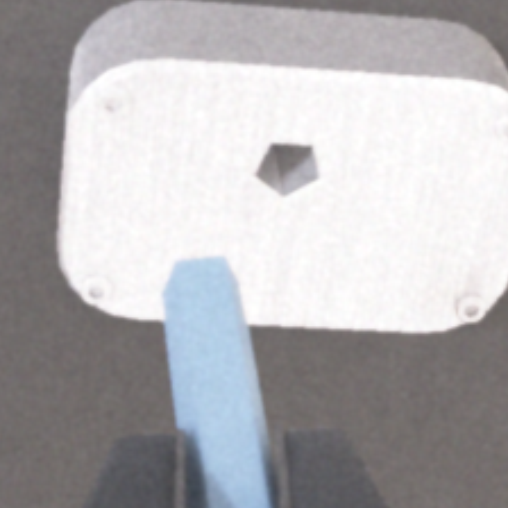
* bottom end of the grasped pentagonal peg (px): [200, 280]
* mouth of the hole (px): [288, 169]
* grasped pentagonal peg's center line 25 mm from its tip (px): [233, 496]
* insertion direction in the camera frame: [-0.09, -0.41, 0.91]
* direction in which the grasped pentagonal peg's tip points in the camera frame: [-0.15, -0.61, 0.78]
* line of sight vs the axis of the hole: 31.8°
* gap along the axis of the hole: 33.6 mm
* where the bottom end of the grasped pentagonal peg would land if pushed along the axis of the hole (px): [187, 119]

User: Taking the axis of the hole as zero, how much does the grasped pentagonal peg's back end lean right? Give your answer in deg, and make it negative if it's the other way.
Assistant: 2.3

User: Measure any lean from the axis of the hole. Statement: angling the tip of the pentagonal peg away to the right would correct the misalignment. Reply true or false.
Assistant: true

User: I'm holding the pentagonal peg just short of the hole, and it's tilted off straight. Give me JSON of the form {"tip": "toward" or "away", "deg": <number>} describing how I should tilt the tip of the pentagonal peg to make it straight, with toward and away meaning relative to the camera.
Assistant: {"tip": "away", "deg": 13.8}

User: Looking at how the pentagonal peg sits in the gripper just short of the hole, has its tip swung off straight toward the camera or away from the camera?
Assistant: Its tip has swung 13.8° toward the camera.

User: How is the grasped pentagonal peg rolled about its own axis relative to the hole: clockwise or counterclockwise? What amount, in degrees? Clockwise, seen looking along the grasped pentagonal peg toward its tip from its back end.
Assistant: counterclockwise, 7.6°

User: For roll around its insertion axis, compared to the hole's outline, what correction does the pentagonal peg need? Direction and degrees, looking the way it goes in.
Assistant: Clockwise 7.6°

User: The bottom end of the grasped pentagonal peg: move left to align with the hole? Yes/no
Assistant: no

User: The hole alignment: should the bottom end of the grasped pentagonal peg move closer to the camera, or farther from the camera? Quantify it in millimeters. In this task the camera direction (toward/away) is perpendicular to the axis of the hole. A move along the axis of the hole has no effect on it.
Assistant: farther, 9.3 mm
